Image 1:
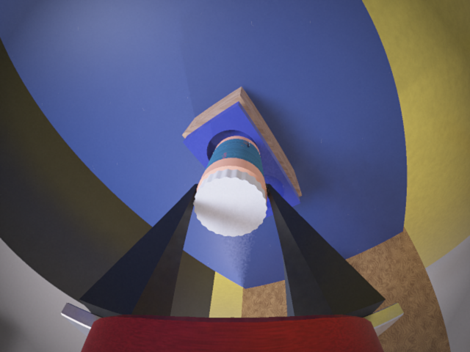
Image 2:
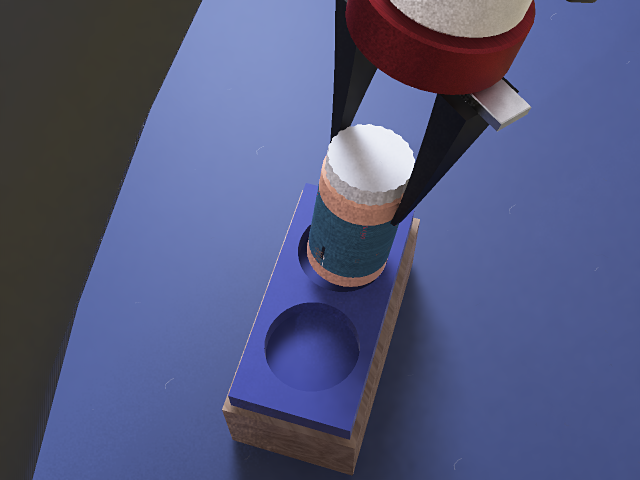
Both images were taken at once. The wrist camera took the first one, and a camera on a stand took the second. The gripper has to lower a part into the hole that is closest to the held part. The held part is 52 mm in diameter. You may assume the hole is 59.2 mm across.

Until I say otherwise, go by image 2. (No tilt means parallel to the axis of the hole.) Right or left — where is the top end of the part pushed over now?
It is pushed over to the right.

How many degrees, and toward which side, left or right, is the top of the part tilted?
7.3 degrees, right

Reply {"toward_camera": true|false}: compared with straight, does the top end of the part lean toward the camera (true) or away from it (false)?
{"toward_camera": false}

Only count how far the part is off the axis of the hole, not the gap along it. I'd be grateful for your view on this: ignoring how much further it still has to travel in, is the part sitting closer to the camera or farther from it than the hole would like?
closer

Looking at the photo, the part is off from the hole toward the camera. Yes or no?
Yes
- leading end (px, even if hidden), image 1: (236, 158)
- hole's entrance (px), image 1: (232, 153)
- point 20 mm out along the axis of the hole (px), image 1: (230, 163)
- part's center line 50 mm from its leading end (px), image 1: (234, 178)
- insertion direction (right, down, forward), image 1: [0.07, -0.59, 0.81]
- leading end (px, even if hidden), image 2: (346, 254)
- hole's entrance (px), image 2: (343, 251)
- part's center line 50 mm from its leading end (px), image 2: (358, 207)
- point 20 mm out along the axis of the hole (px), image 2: (343, 236)
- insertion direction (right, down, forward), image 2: [0.01, 0.48, 0.88]
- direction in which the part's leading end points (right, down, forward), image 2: [-0.12, 0.57, 0.81]
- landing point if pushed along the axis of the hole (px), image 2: (346, 258)
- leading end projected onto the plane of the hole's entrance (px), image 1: (237, 155)

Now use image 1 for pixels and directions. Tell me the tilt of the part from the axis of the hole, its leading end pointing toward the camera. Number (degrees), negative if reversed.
-9.6

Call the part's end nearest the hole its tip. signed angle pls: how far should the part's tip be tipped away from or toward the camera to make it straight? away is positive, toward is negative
-9.6°
